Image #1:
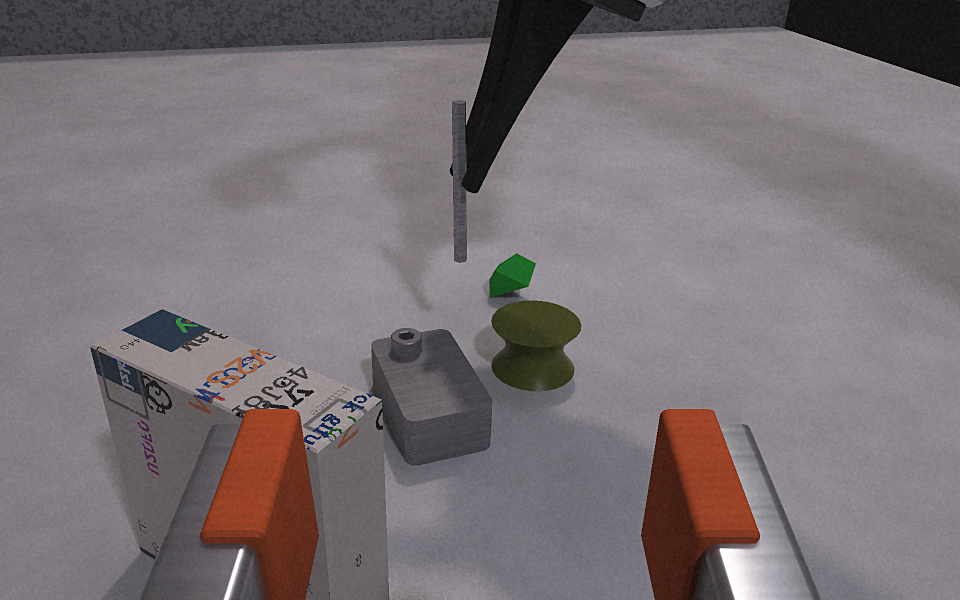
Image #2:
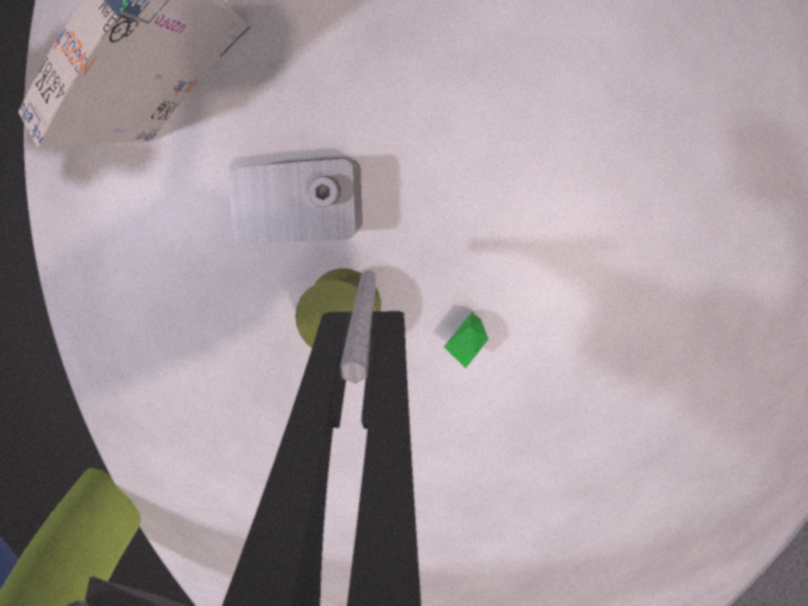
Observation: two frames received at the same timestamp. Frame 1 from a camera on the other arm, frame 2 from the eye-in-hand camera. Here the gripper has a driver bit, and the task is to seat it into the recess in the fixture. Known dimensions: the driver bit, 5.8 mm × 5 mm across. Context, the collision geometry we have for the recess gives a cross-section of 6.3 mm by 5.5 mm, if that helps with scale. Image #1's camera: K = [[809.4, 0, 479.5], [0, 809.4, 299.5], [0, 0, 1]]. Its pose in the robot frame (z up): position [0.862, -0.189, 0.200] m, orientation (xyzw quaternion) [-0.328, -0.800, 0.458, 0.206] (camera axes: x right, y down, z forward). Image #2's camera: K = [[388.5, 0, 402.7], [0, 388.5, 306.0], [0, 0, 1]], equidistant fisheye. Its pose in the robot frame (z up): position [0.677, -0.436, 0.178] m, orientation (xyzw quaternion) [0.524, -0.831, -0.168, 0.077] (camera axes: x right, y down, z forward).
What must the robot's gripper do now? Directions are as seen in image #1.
Tilt the driver bit's rear end 4.6° to the near side, pivoting on its tip. Move the driver bit 22.0 mm left and 28.0 mm to the near side. Then guide it straight in.
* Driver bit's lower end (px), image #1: (460, 260)
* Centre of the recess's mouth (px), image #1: (406, 335)
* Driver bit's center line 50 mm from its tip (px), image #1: (459, 142)
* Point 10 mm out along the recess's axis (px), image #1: (405, 313)
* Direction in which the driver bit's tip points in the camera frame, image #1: [0.00, 0.90, 0.43]
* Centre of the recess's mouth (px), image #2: (322, 192)
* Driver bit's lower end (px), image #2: (368, 277)
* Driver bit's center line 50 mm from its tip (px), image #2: (359, 338)
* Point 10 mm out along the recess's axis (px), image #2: (315, 194)
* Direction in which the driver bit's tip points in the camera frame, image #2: [-0.04, -0.36, 0.93]
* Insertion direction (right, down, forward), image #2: [0.05, -0.36, 0.93]
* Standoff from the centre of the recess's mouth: 19.2 mm
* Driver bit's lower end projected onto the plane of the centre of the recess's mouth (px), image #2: (375, 263)
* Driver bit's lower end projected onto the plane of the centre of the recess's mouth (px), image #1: (459, 300)
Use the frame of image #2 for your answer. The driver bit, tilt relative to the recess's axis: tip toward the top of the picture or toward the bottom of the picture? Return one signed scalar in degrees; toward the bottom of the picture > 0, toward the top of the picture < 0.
0.1
